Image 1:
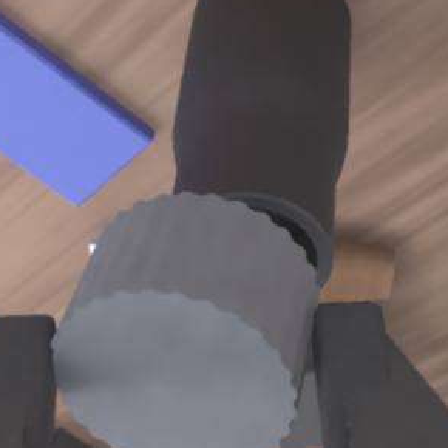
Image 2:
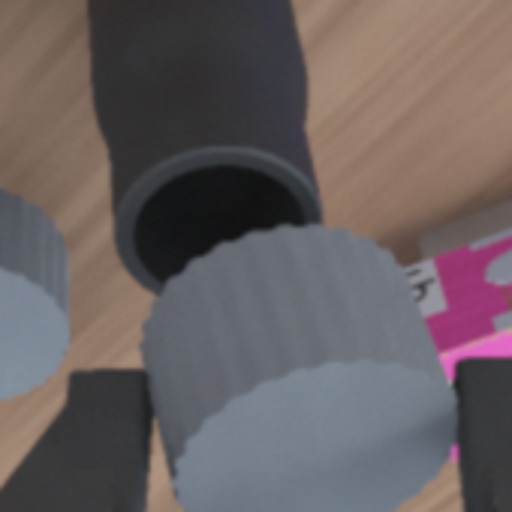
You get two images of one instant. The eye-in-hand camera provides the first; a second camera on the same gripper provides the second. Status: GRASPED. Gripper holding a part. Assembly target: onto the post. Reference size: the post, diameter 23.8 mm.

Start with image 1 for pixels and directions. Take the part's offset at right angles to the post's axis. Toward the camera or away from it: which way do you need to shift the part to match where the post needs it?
Away

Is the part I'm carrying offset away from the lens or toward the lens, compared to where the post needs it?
It's offset toward the lens.
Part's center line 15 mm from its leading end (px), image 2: (310, 431)
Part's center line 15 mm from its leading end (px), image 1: (178, 366)
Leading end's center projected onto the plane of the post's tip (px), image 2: (265, 262)

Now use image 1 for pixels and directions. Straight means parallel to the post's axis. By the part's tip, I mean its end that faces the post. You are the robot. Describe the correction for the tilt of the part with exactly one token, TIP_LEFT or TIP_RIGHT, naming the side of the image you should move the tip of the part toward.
TIP_LEFT
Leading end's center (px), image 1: (204, 287)
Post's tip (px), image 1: (247, 260)
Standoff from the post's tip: 10.8 mm

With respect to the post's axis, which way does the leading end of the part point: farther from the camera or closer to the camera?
Farther

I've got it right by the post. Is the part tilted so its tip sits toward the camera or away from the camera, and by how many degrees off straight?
Tip away from the camera, 4°
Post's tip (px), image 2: (220, 234)
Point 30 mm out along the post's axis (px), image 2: (246, 432)
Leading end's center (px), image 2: (276, 326)
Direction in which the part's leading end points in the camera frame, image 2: [-0.24, -0.77, 0.59]
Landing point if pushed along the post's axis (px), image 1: (211, 232)

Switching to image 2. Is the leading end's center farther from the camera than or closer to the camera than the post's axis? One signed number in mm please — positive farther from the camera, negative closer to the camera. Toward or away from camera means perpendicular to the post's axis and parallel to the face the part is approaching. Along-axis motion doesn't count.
5.1

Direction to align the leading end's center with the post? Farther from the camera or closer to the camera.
Closer
